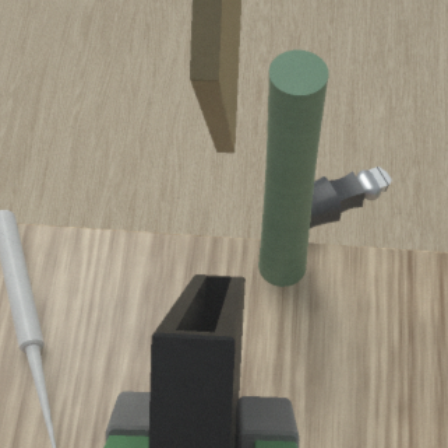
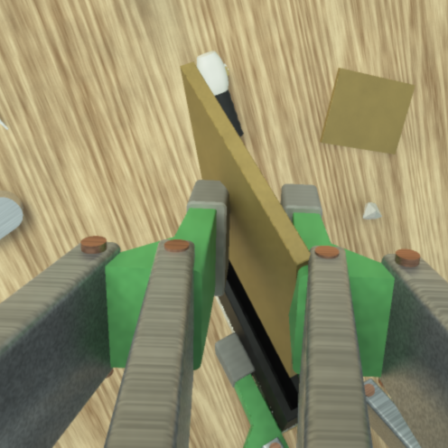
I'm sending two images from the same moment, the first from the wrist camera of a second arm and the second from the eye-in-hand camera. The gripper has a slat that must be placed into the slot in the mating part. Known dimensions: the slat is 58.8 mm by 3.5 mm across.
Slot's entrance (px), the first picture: (209, 298)
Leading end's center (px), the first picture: (217, 125)
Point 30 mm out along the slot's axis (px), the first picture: (218, 91)
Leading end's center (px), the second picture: (251, 291)
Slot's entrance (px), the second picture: (257, 326)
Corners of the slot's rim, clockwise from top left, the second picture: (216, 258), (227, 253), (303, 404), (291, 410)
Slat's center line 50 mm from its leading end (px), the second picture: (243, 205)
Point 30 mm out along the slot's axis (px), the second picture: (259, 300)
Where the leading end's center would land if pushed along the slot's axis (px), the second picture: (250, 314)
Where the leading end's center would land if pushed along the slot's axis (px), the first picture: (210, 293)

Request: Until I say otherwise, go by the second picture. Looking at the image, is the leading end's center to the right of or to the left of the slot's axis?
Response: Left

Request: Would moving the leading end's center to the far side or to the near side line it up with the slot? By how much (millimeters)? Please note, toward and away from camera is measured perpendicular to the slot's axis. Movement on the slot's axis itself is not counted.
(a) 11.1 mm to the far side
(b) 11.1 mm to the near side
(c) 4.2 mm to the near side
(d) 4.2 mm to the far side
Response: c

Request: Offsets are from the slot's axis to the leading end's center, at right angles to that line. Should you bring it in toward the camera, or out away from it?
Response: In toward the camera

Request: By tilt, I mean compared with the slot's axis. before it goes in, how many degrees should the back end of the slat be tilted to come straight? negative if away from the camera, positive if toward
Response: +5°

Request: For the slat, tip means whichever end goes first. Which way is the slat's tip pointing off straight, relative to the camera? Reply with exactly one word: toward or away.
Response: toward

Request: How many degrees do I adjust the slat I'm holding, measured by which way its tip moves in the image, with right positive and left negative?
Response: -3°

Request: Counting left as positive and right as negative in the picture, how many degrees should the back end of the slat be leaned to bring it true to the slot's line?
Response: -3°

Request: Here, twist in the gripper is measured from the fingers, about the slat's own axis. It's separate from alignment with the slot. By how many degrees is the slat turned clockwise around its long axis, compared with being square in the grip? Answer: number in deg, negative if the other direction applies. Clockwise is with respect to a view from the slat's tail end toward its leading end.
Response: -28

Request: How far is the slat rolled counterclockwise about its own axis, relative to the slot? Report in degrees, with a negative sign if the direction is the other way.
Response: 0
